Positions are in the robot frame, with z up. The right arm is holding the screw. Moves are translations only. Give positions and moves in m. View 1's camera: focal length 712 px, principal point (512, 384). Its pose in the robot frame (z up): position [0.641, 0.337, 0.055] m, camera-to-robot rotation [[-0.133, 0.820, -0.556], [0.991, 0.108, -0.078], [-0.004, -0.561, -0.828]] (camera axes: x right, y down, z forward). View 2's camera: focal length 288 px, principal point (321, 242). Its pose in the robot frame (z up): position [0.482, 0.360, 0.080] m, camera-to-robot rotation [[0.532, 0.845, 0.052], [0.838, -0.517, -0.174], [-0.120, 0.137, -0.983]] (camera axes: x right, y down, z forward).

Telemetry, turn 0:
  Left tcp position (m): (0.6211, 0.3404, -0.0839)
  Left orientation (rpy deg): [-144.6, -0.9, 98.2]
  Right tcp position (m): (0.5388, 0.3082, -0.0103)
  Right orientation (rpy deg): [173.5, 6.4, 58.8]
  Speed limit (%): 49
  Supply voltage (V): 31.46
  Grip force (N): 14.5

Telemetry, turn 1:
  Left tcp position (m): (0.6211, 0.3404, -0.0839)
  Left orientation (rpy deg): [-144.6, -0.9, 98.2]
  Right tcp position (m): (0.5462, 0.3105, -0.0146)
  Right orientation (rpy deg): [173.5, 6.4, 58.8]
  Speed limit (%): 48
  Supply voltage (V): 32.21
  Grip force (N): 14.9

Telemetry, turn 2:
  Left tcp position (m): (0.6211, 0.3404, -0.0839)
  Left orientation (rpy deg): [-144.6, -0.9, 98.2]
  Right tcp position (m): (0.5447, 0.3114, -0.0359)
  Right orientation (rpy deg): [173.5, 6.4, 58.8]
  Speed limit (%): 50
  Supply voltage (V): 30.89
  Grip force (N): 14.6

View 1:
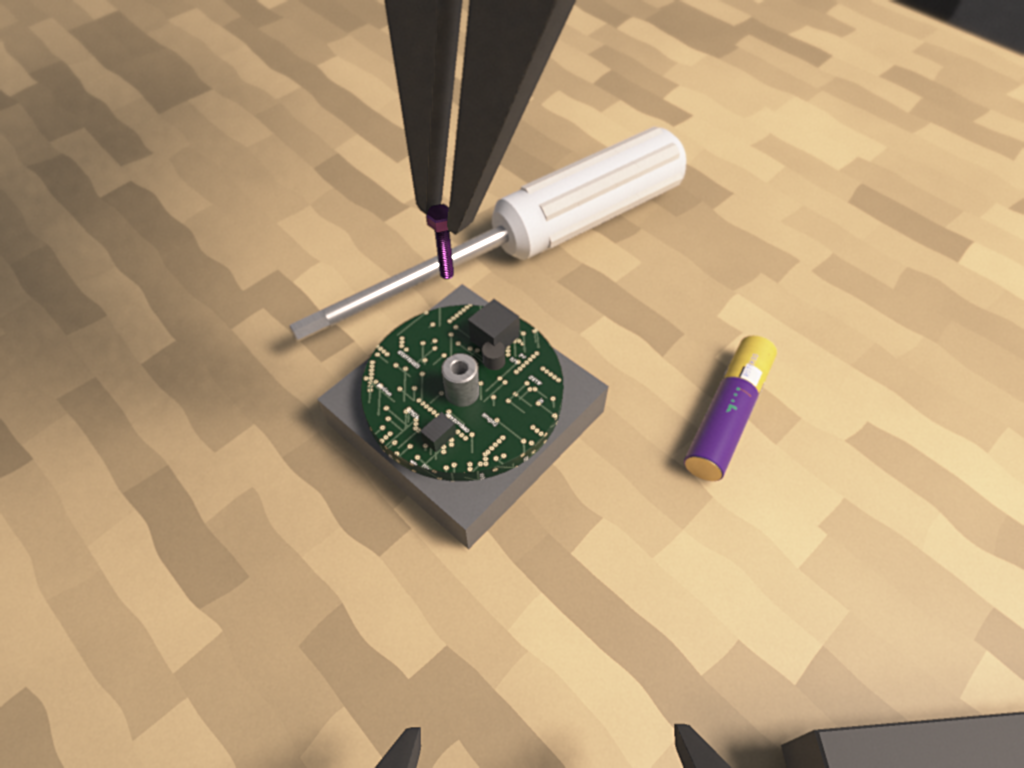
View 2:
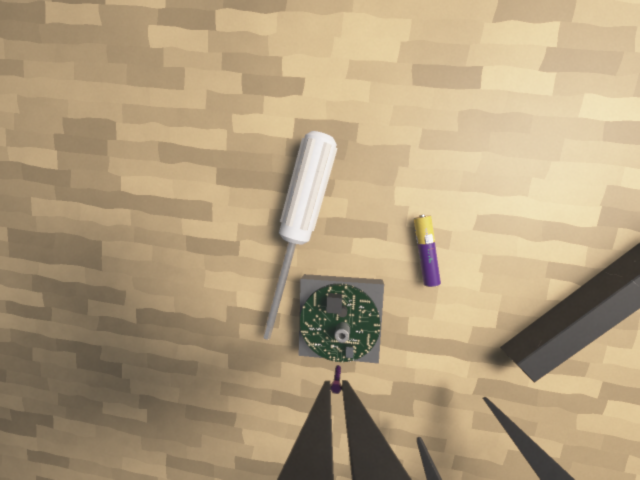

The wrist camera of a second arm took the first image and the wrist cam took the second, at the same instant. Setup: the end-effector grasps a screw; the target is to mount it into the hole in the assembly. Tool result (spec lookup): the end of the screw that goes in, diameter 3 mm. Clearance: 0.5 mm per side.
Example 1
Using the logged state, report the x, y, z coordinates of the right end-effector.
(0.5447, 0.3114, -0.0359)

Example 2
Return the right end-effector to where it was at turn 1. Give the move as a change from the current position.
(0.0015, -0.0009, 0.0213)
